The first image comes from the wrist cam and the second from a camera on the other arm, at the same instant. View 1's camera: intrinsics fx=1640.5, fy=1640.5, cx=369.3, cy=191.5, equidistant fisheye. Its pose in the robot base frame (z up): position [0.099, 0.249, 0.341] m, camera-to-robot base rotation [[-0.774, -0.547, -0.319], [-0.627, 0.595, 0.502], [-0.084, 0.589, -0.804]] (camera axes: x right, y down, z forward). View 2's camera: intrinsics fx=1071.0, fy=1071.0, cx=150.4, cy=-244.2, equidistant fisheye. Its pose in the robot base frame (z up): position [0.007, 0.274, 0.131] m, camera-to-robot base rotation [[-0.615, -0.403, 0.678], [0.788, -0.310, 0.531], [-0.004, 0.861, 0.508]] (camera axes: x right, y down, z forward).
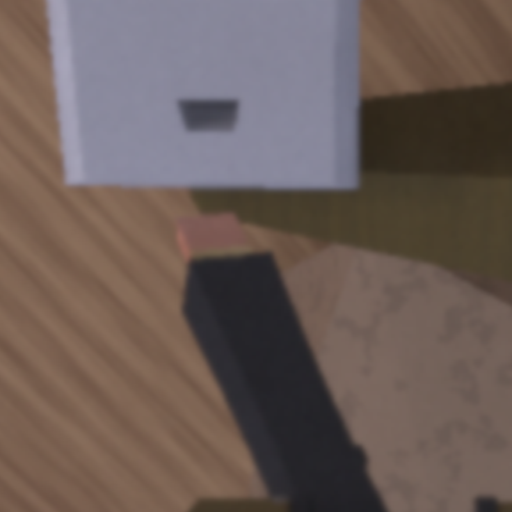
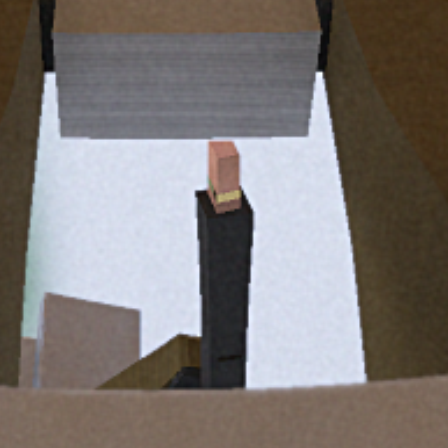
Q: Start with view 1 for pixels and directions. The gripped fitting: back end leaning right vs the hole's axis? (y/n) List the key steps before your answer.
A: Tip at [202, 228]
30 mm back along its center line: [314, 475]
If it were straight, that would be at [171, 484]
The difference has a component of 141.1 px right
At about 13.85 px/mm, that's 141.1 / 13.85 = 10.2 mm
Its back end leans asin(10.2 / 30) = 20° that way, so its tip points left
Final answer: yes

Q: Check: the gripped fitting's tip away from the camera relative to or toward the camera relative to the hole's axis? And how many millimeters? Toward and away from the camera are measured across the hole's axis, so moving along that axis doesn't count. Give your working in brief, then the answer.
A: View 1: tip at [202, 228], hole at [209, 115]
View 2: tip at [224, 148], hole at [204, 64]
Let g be the gap along the axis, d the offset away from view 1's camera, and s the offset to the right in view 1
s ≈ 0.7 mm
In view 1 it looks 9.6 mm out along the axis: 0.56 g + 0.83 d = 9.6
In view 2 it looks 9.9 mm out along the axis: 0.74 g - 0.14 d + 0.65 s = 9.9
Solving: g = 13.3 mm, d = 2.6 mm
Final answer: away, 2.6 mm

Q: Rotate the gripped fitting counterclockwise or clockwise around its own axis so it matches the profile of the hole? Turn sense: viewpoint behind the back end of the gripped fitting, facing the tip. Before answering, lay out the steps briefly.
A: Across its tip, its midline runs from [173, 230] to [231, 226]
Matched to the hole, that would run from [173, 234] to [231, 222]
So it's rolled about 9° clockwise
Final answer: counterclockwise

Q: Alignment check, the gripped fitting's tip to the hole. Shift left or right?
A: left
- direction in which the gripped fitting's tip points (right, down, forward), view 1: [-0.34, -0.58, 0.74]
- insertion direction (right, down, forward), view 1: [0.00, -0.60, 0.80]
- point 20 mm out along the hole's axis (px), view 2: [199, 184]
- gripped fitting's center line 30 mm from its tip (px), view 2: [223, 349]
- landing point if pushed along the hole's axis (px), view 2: [229, 65]
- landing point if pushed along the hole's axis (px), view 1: [213, 140]
